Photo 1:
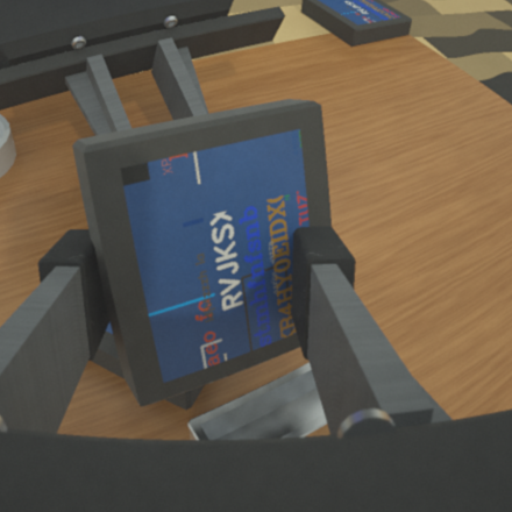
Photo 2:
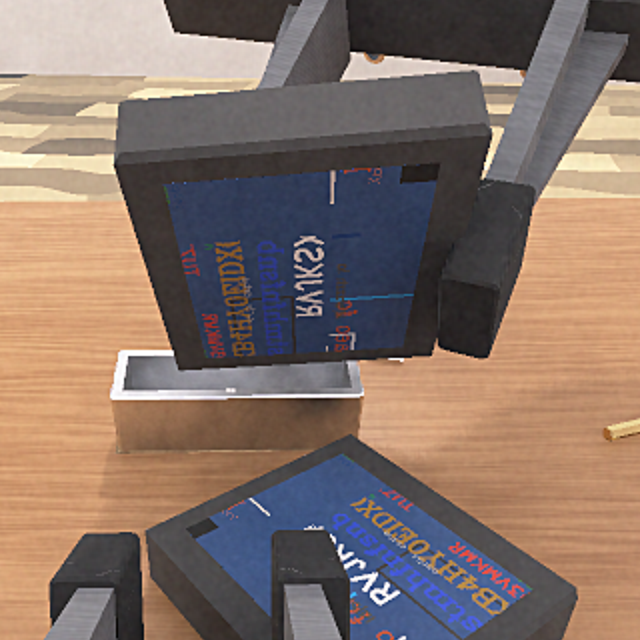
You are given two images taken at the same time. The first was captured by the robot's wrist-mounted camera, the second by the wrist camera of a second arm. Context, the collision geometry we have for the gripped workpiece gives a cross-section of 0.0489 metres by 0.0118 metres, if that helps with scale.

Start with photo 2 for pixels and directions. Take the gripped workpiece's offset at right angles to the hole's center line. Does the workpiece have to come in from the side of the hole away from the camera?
No
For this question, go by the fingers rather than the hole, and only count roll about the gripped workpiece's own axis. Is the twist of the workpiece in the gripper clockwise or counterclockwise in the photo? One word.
counterclockwise
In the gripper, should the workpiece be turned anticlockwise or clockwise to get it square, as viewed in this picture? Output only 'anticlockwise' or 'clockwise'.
clockwise
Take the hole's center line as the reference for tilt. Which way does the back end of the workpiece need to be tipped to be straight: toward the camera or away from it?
The back end needs to be tipped away from the camera.
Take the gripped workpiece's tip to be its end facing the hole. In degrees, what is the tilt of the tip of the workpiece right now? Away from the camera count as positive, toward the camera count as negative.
+21.3°
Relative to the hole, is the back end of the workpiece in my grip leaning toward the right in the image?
No
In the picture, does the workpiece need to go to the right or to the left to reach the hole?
It needs to go to the left.
